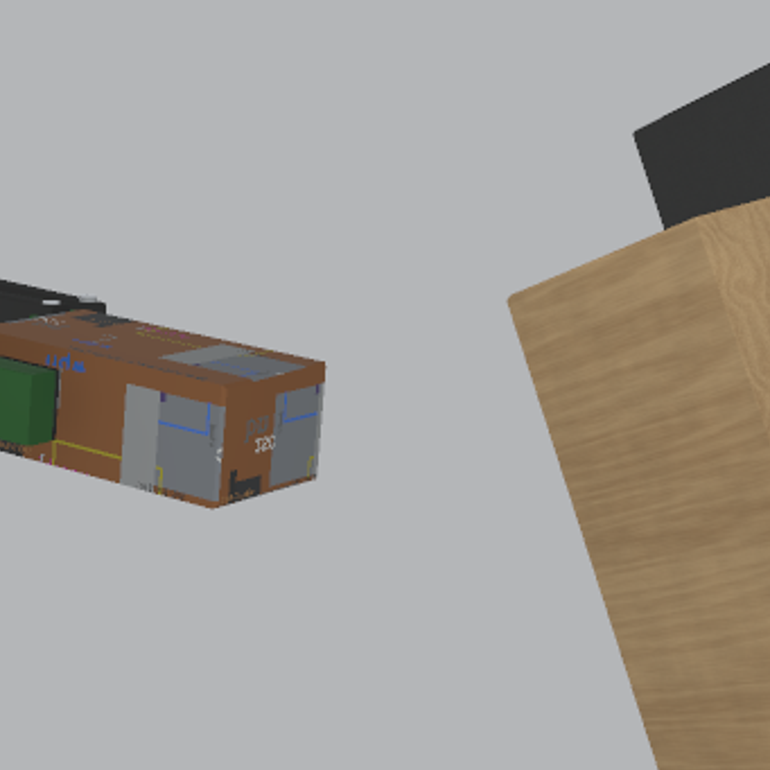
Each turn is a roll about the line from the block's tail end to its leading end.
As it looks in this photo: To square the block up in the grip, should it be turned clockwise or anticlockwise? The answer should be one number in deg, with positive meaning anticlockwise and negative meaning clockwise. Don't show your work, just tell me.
0
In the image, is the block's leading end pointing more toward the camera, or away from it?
Toward
